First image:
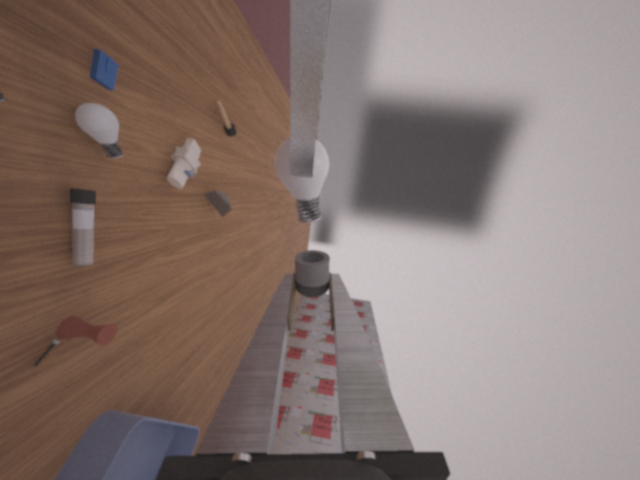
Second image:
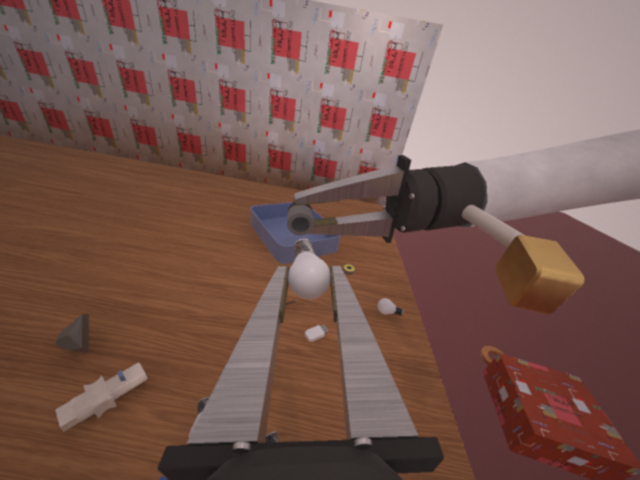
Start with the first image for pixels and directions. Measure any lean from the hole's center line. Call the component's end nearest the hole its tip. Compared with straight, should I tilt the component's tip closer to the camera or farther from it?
Closer to the camera.

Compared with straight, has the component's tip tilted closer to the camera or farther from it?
Farther from the camera.

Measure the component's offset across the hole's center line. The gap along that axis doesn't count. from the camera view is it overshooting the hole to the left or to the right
to the left

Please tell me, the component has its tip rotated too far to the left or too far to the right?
Too far to the right.

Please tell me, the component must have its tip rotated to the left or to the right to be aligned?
To the left.
